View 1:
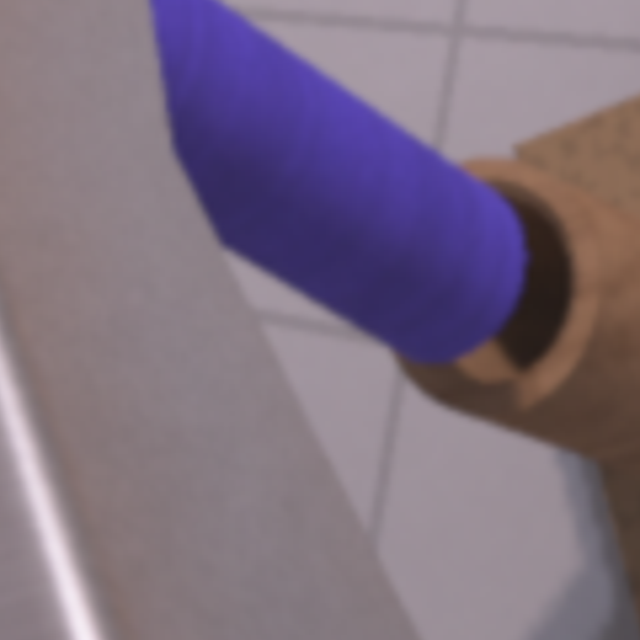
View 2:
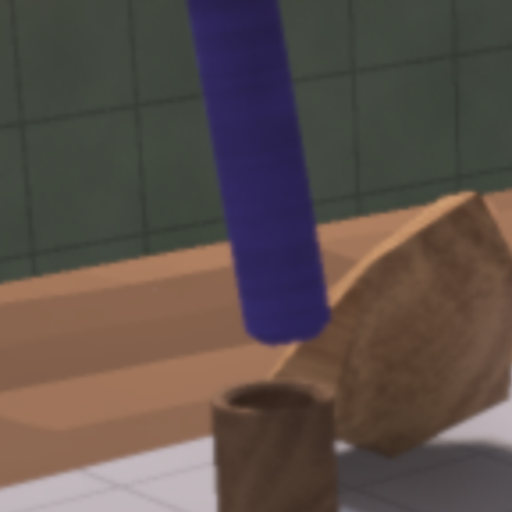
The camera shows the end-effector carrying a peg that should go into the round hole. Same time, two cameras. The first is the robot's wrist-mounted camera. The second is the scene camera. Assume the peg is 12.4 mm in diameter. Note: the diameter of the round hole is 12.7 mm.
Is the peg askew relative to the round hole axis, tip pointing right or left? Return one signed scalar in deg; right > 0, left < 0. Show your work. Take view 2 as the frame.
Tip at (290, 338)
30 mm back along its center line: (253, 124)
If it were straight, that would be at (280, 124)
The difference has a component of 26.4 px left
At about 7.26 px/mm, that's 26.4 / 7.26 = 3.6 mm
Its back end leans asin(3.6 / 30) = 7° that way, so its tip points right
Answer: +7

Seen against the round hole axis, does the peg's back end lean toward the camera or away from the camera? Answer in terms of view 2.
away

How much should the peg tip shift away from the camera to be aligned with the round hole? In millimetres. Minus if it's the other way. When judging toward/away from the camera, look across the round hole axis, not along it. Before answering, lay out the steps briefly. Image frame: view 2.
View 2: tip at (290, 338), round hole at (272, 395)
View 1: tip at (459, 280), round hole at (484, 283)
Let g be the gap along the axis, d the offset away from view 2's camera, and s the offset to the right in view 2
s ≈ 3.1 mm
In view 2 it looks 7.9 mm out along the axis: 0.96 g + 0.28 d = 7.9
In view 1 it looks 0.5 mm across the axis (down is positive): -0.91 d + 0.4 s = 0.5
Solving: g = 8.0 mm, d = 0.8 mm
Answer: -0.8
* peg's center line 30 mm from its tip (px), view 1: (185, 102)
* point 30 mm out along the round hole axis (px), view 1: (234, 177)
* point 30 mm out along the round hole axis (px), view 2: (261, 185)
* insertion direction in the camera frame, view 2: [0.03, 0.90, 0.43]
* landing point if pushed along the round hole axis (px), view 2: (293, 393)
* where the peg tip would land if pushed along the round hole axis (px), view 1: (519, 305)

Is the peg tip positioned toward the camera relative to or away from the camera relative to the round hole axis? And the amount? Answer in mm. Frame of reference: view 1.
toward, 3.1 mm

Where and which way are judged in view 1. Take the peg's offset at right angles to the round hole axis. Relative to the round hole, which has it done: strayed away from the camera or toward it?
toward
